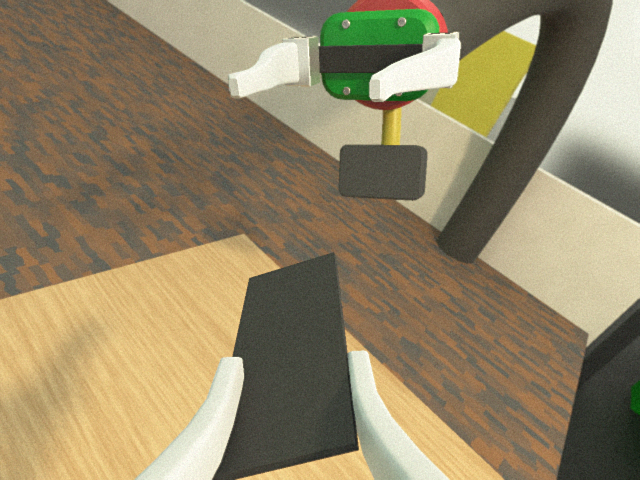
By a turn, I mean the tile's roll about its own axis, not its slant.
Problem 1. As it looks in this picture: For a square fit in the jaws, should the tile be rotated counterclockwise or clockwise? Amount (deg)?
17° clockwise

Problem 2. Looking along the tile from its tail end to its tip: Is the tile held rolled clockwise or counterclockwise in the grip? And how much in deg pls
17° counterclockwise

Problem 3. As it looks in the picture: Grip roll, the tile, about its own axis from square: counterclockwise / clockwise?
Counterclockwise
